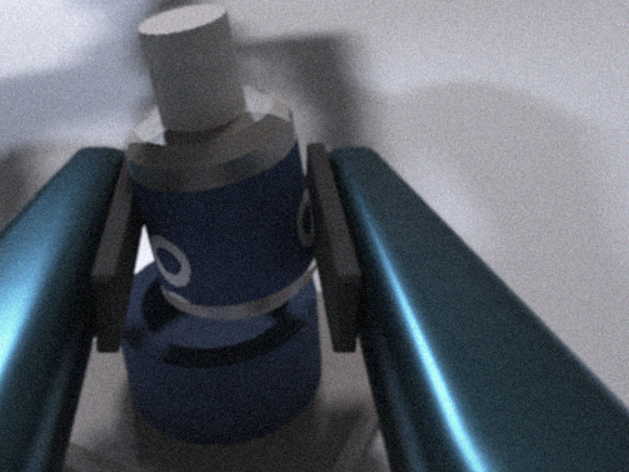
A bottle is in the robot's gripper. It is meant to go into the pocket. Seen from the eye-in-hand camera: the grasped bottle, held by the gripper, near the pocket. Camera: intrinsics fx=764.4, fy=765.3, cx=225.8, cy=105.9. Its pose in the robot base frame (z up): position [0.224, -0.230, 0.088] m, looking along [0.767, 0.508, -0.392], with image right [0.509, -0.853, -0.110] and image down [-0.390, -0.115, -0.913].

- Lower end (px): (242, 277)
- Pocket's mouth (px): (215, 296)
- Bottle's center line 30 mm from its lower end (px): (193, 68)
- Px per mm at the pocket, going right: 6.8
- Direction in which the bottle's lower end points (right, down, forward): [0.20, 0.91, 0.37]
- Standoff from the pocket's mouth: 0.88 cm
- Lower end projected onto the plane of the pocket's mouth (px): (248, 331)

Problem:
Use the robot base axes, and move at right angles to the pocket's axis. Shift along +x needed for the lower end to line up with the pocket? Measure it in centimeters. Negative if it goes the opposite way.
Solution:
0.47

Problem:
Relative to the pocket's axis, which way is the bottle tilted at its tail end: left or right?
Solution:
Left

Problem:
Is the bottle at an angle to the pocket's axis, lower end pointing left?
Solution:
No

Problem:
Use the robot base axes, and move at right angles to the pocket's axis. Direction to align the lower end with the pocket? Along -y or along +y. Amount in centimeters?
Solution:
+y, 0.83 cm

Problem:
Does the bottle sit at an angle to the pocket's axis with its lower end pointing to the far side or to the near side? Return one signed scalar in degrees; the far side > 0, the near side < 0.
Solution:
-1

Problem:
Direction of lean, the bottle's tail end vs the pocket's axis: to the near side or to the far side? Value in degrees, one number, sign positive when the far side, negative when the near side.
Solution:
1

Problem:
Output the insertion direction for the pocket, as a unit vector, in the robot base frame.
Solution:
[0.00, 0.00, -1.00]

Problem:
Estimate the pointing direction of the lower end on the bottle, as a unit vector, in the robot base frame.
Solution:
[0.03, -0.09, -1.00]

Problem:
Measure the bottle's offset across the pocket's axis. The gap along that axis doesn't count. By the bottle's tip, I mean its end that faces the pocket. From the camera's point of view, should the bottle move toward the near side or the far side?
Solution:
Toward the far side.
